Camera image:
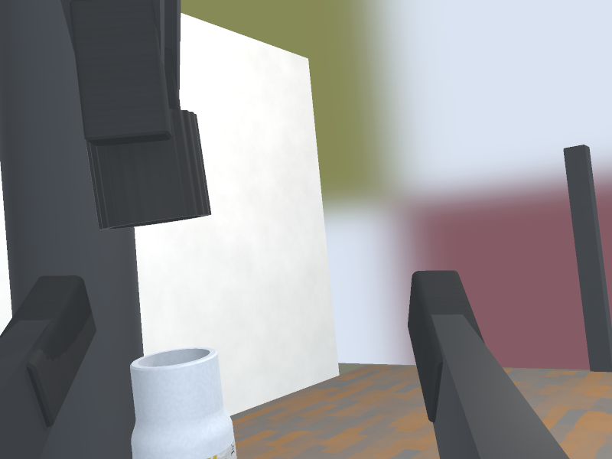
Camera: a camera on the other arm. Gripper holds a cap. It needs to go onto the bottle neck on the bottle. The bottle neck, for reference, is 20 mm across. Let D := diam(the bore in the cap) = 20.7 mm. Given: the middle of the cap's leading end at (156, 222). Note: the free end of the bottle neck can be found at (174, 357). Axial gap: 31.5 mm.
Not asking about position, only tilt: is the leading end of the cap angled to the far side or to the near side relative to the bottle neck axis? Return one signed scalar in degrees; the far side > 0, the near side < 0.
-1

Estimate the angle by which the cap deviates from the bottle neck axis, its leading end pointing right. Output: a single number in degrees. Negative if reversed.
+2

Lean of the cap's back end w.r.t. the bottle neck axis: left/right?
left

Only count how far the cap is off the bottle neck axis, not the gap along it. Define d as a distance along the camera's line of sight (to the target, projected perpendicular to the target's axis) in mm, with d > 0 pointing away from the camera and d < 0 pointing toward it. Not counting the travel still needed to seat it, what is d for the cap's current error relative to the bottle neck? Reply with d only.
-3.9

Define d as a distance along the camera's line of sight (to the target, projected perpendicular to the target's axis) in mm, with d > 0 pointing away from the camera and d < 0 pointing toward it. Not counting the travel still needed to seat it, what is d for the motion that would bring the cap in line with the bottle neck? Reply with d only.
3.9

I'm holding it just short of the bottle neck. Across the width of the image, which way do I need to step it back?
To the right.

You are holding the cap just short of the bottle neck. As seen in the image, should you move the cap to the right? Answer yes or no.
Yes
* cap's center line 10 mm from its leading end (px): (149, 178)
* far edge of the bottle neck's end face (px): (173, 349)
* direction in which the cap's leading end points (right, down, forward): [0.15, 0.99, 0.01]
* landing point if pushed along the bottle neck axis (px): (171, 361)
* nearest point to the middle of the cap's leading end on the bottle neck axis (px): (159, 222)
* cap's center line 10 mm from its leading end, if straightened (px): (151, 177)
